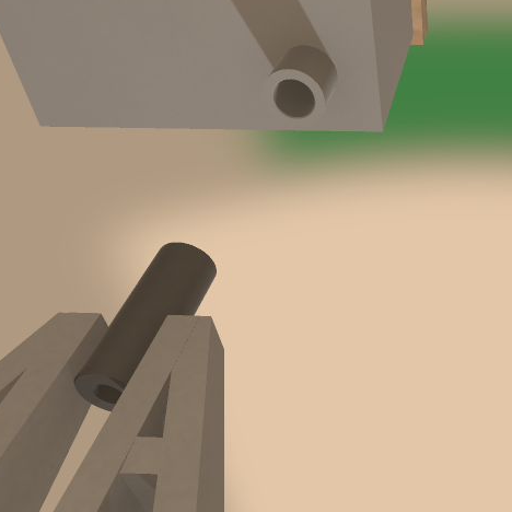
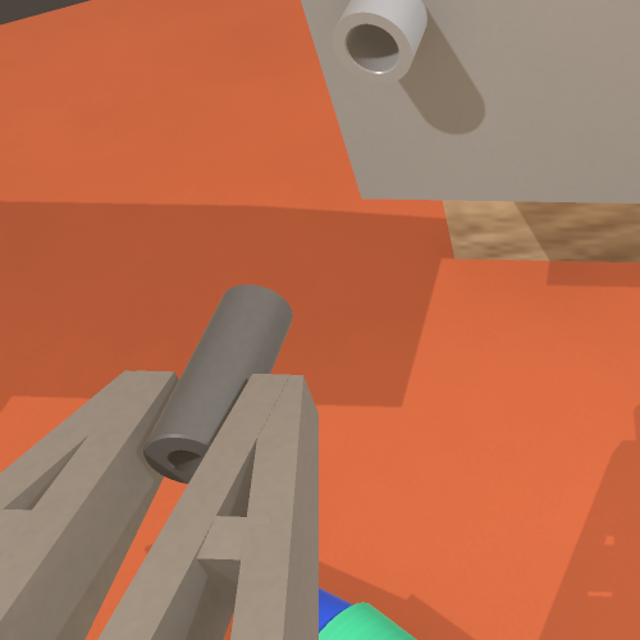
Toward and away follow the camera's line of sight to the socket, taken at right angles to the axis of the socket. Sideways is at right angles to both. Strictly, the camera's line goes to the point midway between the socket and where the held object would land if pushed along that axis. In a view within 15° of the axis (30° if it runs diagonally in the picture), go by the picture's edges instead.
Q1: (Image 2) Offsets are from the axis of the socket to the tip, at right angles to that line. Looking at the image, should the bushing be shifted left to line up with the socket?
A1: Yes
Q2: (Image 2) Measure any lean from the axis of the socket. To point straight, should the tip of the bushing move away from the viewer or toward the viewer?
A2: toward
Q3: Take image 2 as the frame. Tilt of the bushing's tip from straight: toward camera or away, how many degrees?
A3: Away, 6.0°
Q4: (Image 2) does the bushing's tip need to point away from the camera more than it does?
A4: no
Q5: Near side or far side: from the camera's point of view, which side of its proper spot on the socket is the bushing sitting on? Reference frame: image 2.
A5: Far side
